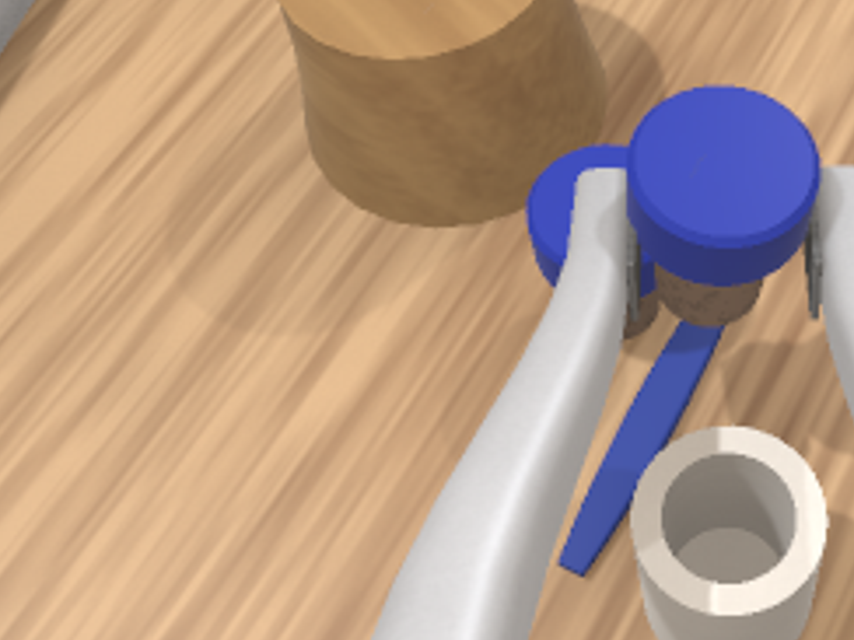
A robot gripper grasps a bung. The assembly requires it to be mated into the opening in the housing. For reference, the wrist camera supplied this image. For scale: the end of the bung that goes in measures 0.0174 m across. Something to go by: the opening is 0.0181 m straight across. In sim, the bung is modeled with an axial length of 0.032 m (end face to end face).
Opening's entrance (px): (728, 516)
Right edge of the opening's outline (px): (796, 517)
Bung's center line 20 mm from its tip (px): (718, 207)
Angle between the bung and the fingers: 70°
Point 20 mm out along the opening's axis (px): (729, 460)
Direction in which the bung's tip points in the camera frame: [-0.05, 0.51, 0.86]
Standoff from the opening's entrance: 3.4 mm
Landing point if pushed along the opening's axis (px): (708, 291)
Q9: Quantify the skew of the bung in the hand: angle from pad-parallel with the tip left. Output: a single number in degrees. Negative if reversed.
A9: 4
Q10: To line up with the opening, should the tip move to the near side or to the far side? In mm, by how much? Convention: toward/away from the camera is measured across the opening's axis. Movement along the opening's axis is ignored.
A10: 34.5 mm to the near side
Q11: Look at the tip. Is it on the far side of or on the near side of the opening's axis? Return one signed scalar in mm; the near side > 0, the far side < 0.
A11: -34.5
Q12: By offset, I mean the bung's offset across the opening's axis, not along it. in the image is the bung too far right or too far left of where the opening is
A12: too far left
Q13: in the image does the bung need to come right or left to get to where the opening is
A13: right
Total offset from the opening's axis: 34.6 mm
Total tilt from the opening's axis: 4°
